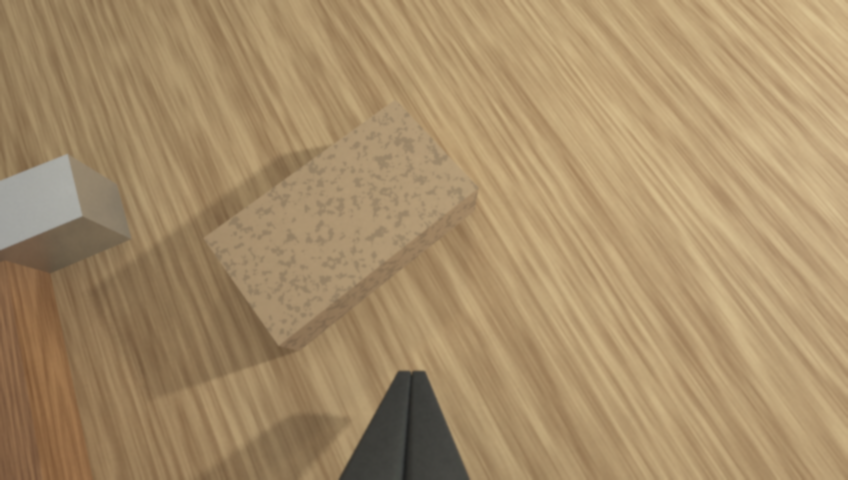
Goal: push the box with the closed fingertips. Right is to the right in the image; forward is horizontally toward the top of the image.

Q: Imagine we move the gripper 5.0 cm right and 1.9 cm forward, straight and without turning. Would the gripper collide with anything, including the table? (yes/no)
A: no
